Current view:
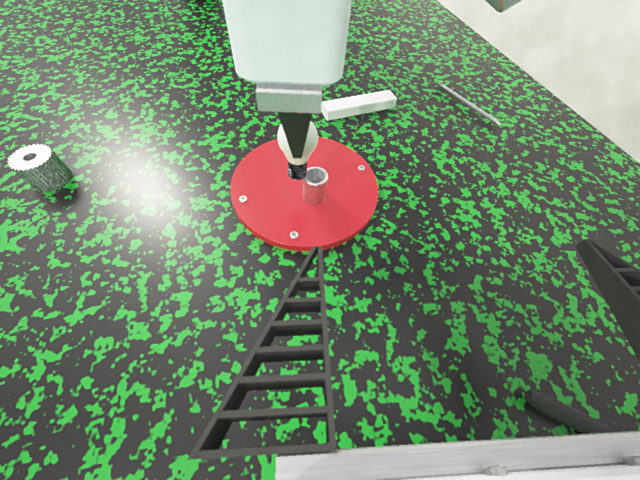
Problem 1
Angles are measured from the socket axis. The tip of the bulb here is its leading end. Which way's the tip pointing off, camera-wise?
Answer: Toward the camera.
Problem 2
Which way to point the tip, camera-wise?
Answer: Away from the camera.
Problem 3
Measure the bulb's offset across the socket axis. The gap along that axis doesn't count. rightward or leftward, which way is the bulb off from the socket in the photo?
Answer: leftward
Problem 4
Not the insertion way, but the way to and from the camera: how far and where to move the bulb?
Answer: 3.1 mm farther from the camera
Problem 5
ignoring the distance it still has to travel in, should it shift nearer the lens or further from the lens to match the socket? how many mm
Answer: further from the lens, 3.1 mm
